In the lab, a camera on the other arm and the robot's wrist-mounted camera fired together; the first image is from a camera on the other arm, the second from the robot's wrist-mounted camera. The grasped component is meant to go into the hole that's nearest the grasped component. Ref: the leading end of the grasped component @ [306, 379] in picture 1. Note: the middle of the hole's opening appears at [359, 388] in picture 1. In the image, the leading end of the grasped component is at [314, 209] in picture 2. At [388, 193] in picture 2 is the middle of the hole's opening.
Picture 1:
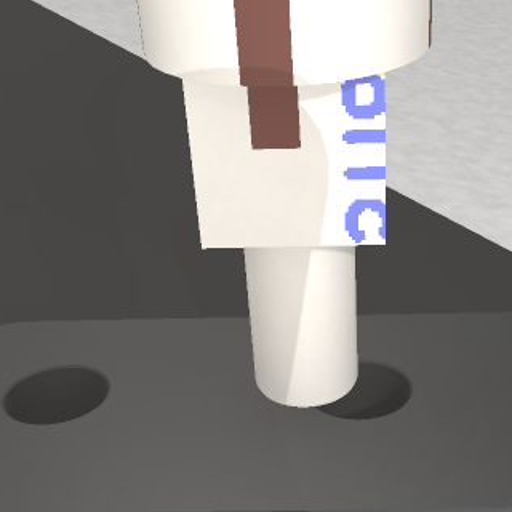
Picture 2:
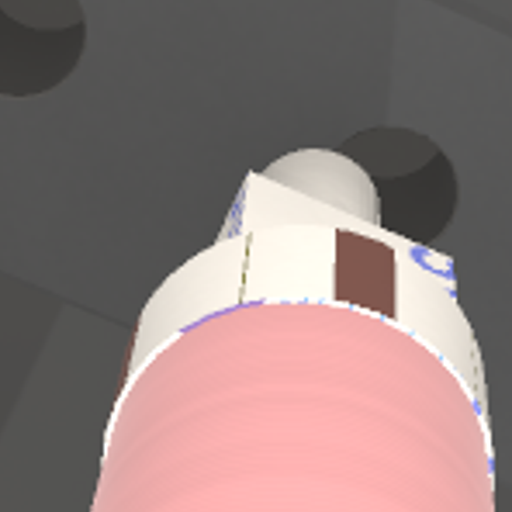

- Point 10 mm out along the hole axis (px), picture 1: [357, 291]
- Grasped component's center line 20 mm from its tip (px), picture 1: [294, 162]
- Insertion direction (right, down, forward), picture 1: [0.03, 0.83, 0.55]
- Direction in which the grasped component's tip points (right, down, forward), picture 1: [0.03, 0.83, 0.55]
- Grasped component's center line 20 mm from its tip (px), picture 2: [306, 329]
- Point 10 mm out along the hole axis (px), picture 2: [390, 247]
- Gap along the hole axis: 2.6 mm
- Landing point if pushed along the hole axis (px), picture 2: [315, 195]
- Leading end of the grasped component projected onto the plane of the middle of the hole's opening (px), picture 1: [308, 403]
